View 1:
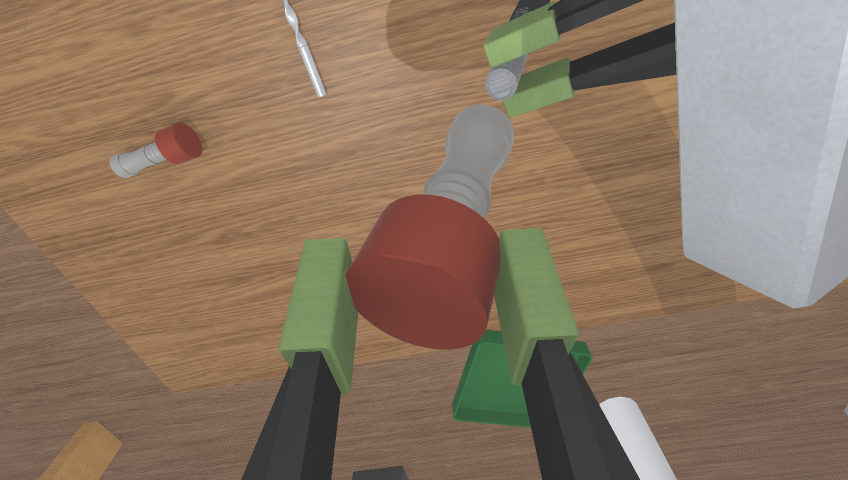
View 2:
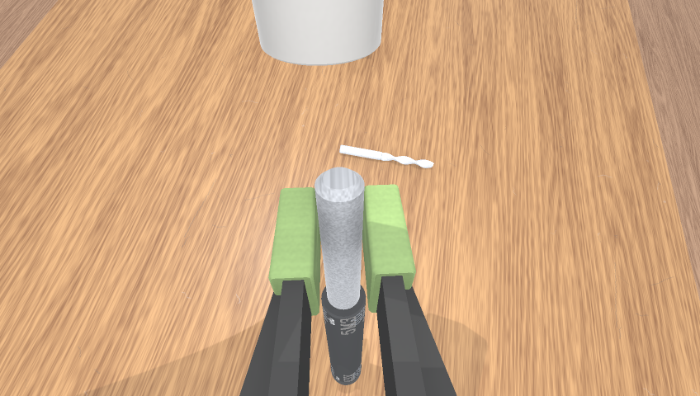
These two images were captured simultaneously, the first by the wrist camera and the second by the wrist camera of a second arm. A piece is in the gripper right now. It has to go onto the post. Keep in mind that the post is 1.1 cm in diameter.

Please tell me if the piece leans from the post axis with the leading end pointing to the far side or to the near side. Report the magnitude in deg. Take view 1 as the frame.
0°
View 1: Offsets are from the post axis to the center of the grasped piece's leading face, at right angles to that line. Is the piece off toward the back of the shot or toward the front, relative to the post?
Toward the back
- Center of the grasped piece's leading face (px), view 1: x=482, y=134
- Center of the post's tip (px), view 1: x=500, y=87
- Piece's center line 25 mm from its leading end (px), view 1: x=462, y=183
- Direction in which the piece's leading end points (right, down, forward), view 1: [0.30, -0.68, 0.67]
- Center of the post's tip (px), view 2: x=339, y=177
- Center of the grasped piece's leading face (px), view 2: x=321, y=41
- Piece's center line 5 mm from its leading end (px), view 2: x=319, y=5
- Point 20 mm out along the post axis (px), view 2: x=336, y=91
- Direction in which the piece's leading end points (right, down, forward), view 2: [0.00, 0.70, 0.72]
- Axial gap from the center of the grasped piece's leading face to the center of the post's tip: 27.6 mm
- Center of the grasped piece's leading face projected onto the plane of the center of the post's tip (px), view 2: x=329, y=174
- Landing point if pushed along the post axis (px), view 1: x=498, y=94
